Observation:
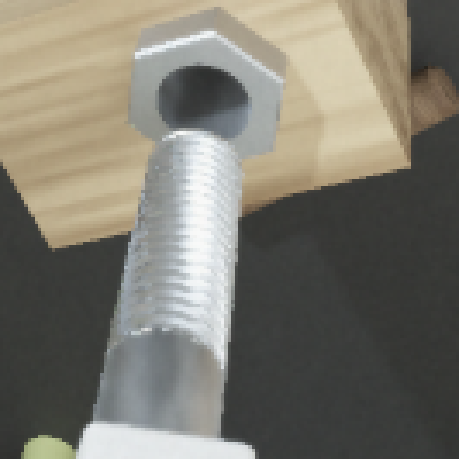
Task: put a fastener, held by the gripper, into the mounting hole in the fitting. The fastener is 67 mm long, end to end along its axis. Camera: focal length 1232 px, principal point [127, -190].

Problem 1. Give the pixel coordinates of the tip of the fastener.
[195, 168]
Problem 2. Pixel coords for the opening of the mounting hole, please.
[203, 104]
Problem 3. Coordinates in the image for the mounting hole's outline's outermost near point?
[212, 66]
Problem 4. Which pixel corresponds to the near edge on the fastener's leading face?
[204, 129]
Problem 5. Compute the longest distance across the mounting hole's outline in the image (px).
97
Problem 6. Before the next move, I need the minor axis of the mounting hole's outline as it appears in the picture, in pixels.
77
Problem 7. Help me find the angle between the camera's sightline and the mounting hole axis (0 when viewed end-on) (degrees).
38
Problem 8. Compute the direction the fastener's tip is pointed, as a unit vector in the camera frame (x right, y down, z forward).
[0.14, -0.31, 0.94]
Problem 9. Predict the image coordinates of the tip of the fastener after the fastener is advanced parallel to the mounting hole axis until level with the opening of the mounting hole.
[208, 110]
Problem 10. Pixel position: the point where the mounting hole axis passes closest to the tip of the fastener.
[190, 162]
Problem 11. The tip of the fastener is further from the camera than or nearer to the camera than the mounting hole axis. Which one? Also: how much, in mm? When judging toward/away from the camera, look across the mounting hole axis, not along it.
0.7 mm further
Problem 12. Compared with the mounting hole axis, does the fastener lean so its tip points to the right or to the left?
left
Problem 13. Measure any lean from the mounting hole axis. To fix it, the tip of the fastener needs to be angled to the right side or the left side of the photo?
It needs to be angled to the right side.
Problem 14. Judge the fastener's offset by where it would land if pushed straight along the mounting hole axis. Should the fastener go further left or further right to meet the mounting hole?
left
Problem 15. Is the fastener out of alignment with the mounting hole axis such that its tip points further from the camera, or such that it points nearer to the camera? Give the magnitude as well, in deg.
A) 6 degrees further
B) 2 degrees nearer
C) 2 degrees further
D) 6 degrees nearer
A
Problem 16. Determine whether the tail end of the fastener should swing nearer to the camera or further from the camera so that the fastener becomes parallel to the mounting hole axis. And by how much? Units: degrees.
6 degrees further
